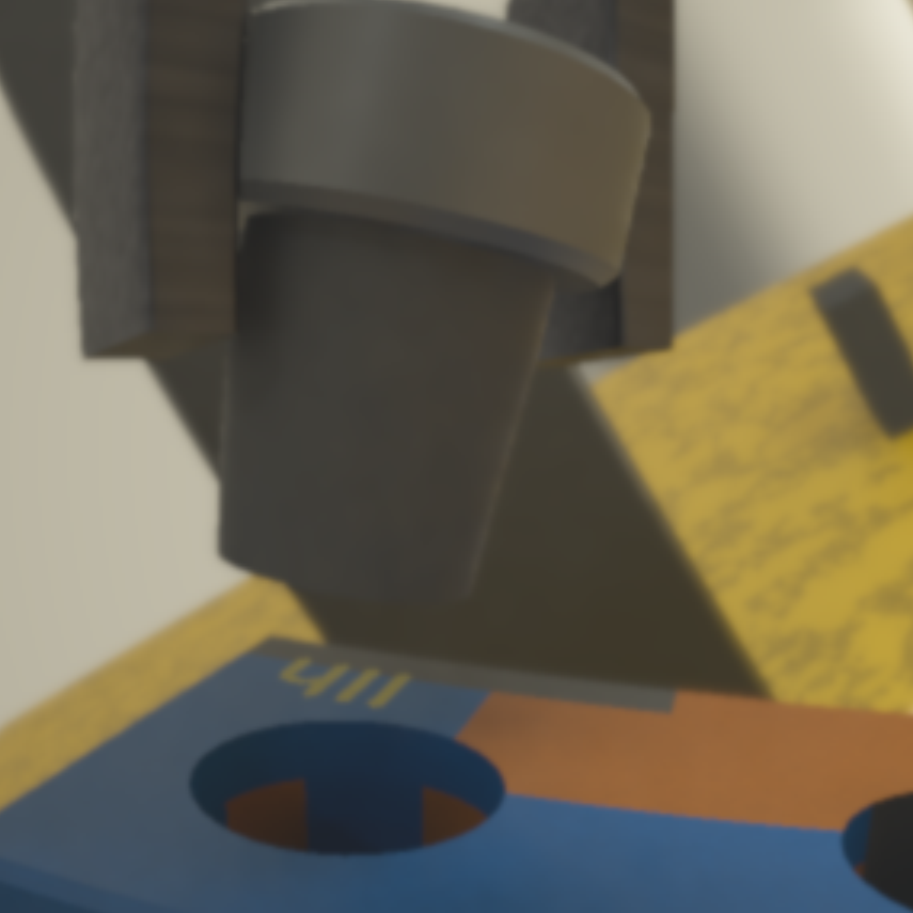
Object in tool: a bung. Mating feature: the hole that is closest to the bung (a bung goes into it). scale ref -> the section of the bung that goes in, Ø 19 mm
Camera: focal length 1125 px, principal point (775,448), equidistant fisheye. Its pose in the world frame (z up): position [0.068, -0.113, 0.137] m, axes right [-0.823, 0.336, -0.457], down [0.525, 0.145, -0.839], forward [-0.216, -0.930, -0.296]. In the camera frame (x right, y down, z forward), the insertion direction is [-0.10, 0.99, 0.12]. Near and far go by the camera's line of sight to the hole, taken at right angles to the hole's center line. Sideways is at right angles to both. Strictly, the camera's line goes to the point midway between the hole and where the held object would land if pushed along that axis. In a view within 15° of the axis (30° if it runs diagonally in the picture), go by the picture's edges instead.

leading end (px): (343,570)
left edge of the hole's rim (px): (190,775)
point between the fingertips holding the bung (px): (397,352)
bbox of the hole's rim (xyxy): [190, 720, 504, 856]
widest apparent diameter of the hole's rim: 315 px
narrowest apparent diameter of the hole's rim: 136 px
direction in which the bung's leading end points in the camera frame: [-0.18, 0.98, 0.00]
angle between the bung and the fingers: 14 degrees
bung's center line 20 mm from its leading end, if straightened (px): (362,236)
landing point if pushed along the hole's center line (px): (343,759)
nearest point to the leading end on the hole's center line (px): (346,583)
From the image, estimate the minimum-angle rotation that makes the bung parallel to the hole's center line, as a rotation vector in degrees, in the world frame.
[-4, 7, -3]
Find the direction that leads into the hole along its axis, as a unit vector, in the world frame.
[0.57, 0.00, -0.82]
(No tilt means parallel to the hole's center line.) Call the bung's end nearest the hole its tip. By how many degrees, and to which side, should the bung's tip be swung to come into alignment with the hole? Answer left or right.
7 degrees, right
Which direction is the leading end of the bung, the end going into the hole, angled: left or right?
left
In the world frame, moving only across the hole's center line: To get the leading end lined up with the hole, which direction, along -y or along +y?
+y
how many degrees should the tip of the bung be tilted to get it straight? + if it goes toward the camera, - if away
-4°
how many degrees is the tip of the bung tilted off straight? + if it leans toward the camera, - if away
+4°
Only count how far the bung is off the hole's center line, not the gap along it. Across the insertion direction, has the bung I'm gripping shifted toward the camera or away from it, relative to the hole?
It has shifted away from the camera.
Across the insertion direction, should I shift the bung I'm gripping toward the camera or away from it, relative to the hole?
I should shift it toward the camera.
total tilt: 8 degrees
